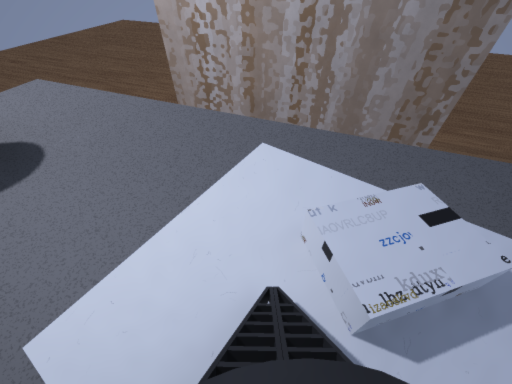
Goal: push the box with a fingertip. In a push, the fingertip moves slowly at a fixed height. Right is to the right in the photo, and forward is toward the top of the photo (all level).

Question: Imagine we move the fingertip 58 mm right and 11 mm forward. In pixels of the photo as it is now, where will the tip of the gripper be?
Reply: (367, 274)

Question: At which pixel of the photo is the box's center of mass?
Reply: (391, 248)

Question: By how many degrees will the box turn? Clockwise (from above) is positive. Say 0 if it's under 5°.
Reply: -15

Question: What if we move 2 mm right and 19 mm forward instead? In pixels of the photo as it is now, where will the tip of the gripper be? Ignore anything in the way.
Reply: (273, 261)

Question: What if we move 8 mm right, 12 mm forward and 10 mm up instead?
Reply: (286, 264)

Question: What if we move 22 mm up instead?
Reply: (274, 275)

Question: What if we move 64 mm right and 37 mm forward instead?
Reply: (363, 237)

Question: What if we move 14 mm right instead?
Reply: (296, 292)
